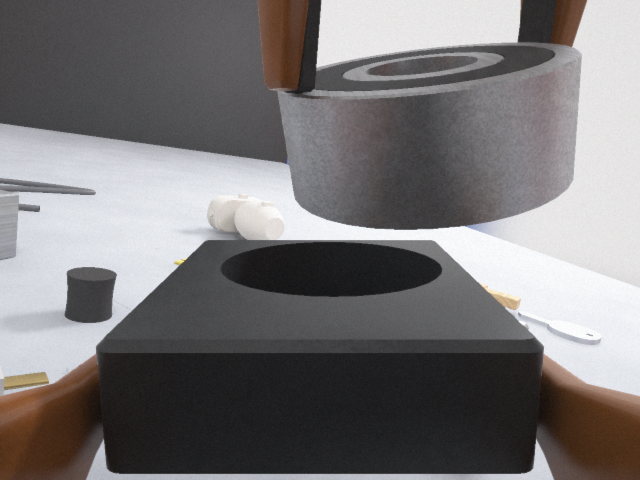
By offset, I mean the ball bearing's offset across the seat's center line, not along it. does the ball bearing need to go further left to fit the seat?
yes
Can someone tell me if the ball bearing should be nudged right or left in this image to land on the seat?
It should be nudged left.
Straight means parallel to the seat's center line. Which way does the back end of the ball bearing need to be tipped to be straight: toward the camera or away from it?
The back end needs to be tipped away from the camera.
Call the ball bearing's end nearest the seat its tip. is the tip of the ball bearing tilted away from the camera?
yes
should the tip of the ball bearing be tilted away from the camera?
no
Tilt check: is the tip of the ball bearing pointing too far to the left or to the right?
right
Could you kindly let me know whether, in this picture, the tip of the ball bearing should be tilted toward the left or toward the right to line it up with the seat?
The tip should be tilted toward the left.
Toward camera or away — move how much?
17 mm away from the camera.
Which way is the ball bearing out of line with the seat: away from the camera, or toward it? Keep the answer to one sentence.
It is out of line toward the camera.
